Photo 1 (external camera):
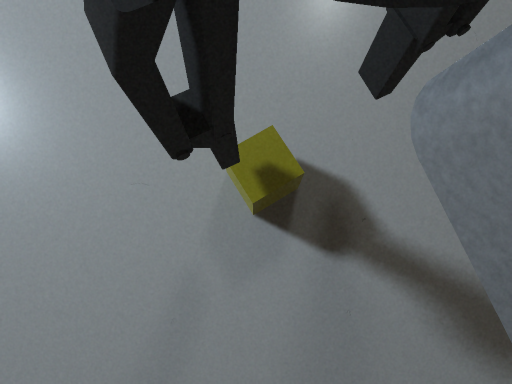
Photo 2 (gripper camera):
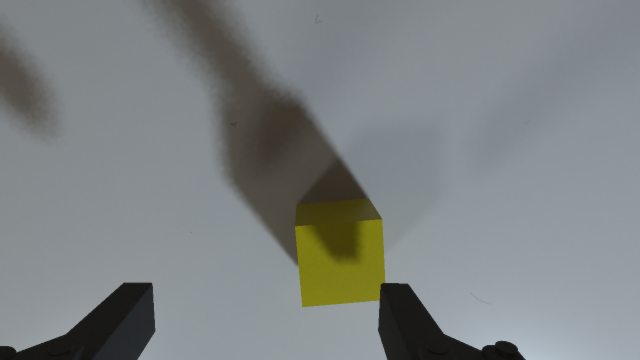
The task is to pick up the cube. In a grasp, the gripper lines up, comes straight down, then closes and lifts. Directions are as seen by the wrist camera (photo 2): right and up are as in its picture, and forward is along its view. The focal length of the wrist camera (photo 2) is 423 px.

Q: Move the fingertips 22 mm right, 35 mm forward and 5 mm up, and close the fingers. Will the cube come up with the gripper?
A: Yes
